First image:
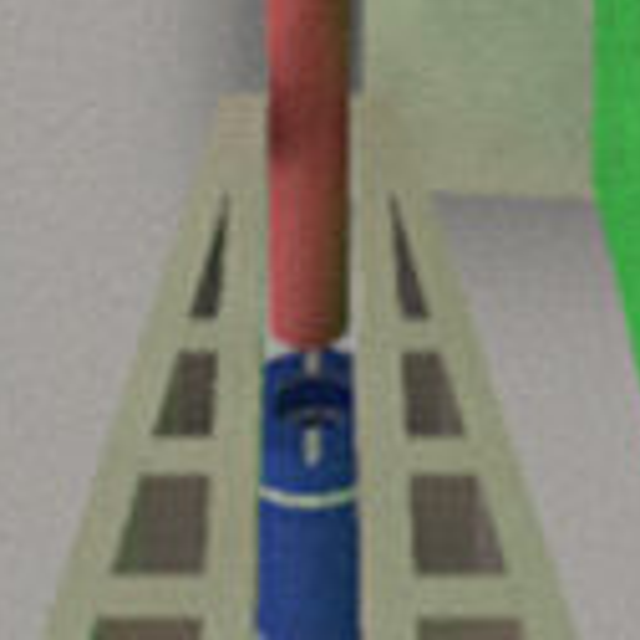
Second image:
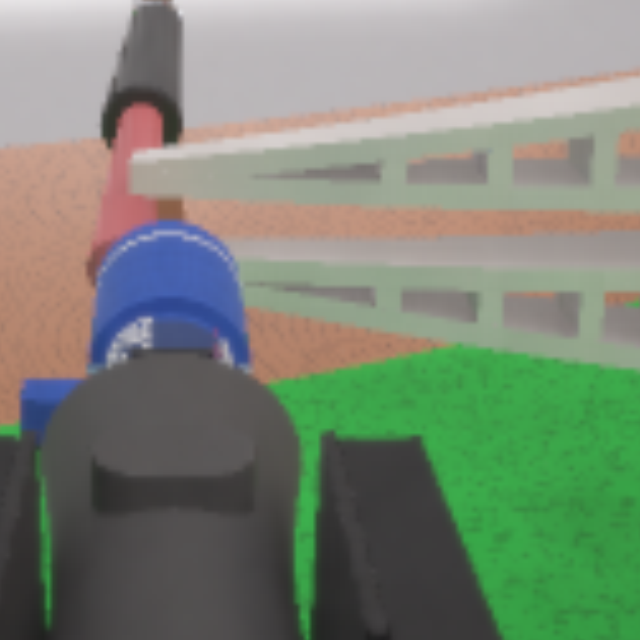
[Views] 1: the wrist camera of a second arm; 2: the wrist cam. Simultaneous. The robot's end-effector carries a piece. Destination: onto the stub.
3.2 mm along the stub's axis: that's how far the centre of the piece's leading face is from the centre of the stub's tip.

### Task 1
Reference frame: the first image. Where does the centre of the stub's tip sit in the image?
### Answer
(309,323)
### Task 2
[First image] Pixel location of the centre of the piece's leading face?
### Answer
(313,399)
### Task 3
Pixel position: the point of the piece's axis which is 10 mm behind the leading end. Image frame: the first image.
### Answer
(322,515)
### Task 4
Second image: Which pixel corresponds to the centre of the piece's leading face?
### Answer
(168,285)
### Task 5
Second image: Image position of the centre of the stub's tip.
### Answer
(120,270)
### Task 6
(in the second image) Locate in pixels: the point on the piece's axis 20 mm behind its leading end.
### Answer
(170,391)
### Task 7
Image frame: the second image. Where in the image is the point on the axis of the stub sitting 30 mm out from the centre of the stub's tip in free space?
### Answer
(100,408)
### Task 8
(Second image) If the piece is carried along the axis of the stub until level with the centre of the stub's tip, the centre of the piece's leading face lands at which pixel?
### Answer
(168,273)
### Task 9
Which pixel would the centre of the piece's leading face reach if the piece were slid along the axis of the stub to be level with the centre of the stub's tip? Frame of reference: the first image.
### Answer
(313,362)
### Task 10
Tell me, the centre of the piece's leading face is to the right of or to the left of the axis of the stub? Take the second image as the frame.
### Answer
right
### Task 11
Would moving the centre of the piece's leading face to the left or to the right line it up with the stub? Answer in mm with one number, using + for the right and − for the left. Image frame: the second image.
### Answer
-4.6
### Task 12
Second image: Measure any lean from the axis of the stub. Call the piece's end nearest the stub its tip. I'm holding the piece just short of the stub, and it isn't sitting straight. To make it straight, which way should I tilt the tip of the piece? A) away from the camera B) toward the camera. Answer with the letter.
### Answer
A
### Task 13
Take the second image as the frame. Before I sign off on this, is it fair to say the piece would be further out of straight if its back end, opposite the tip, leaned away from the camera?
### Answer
Yes
